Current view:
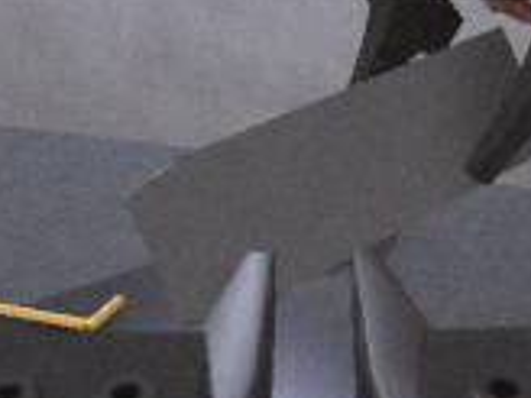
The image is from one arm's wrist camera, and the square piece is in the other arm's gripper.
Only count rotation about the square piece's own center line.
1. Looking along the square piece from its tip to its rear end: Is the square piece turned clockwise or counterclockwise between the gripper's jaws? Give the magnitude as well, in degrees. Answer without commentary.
counterclockwise, 30 degrees
